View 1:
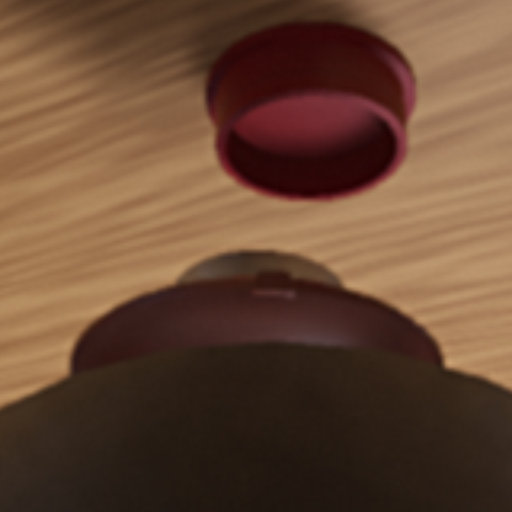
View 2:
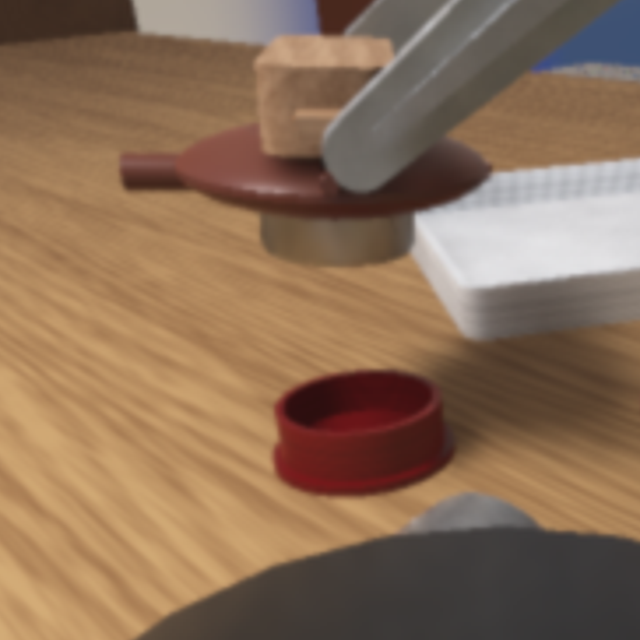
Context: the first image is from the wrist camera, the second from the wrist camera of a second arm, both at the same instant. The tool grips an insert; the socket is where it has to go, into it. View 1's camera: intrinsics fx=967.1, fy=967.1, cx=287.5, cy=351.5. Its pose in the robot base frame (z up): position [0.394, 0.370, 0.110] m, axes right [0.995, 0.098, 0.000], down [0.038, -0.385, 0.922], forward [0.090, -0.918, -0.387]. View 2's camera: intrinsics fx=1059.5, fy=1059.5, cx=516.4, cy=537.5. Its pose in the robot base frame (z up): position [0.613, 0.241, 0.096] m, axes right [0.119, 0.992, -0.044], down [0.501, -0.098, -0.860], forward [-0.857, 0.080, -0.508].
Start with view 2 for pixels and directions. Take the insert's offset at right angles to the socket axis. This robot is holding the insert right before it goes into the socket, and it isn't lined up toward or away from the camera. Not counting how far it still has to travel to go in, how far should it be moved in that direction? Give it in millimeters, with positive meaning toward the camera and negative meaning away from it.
+8.7 mm
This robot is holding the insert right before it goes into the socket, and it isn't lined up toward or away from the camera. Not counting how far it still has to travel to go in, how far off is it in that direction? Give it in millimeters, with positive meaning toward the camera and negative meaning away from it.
-8.7 mm
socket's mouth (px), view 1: (311, 151)
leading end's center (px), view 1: (259, 297)
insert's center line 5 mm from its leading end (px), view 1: (259, 324)
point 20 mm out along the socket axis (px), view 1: (312, 252)
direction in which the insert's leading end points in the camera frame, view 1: [0.00, -0.89, 0.46]
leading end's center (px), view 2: (339, 247)
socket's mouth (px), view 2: (358, 399)
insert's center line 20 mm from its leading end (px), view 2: (334, 139)
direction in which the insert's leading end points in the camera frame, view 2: [-0.04, 0.87, 0.49]
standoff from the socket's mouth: 28.4 mm
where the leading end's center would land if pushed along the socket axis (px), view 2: (356, 383)
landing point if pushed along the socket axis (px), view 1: (261, 149)
